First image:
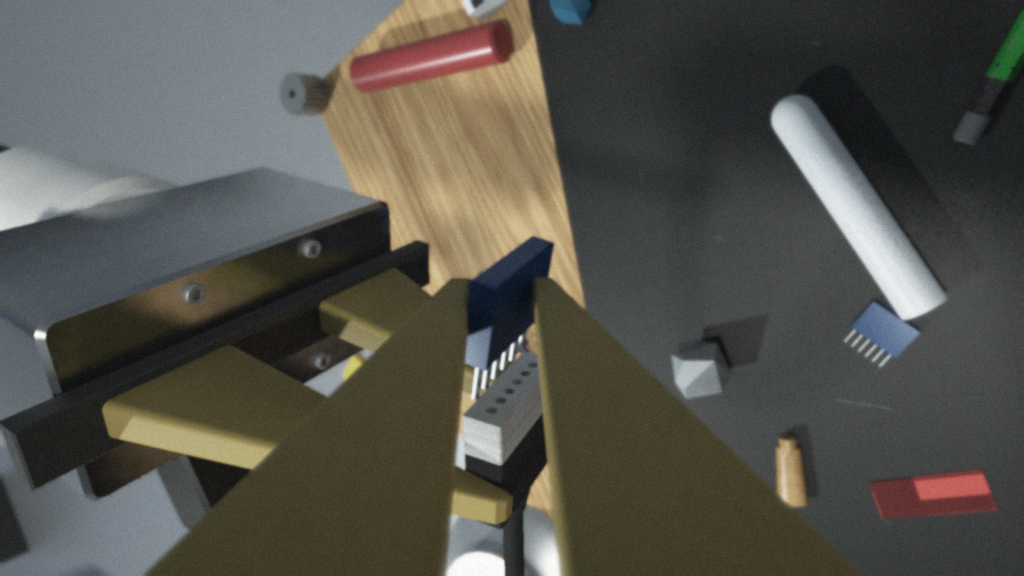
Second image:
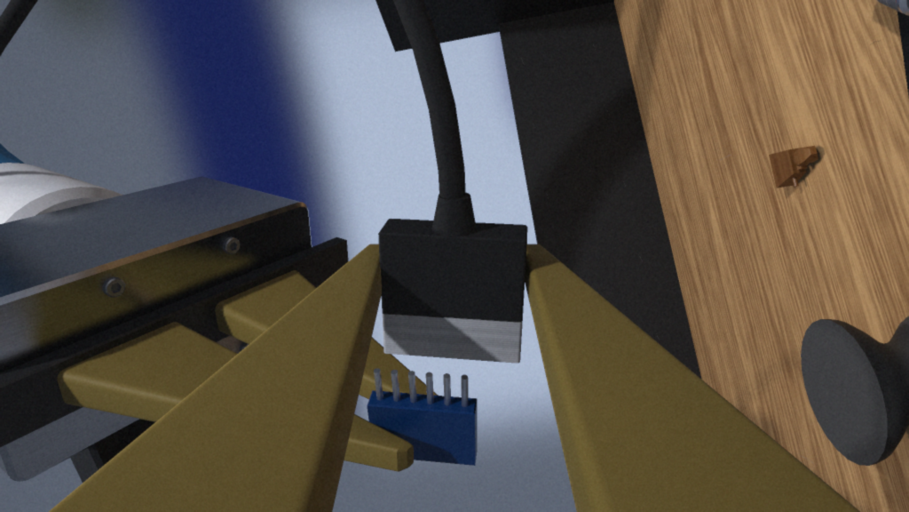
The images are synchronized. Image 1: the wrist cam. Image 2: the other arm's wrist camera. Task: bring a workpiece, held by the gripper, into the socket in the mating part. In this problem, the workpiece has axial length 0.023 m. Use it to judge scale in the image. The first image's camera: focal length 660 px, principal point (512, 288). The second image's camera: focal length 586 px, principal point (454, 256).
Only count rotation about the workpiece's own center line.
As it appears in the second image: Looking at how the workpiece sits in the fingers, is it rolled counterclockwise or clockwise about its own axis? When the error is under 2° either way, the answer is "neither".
counterclockwise
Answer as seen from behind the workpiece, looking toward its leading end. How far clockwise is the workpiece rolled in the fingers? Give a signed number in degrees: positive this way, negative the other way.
27
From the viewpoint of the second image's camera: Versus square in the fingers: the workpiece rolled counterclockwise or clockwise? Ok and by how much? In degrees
27° counterclockwise
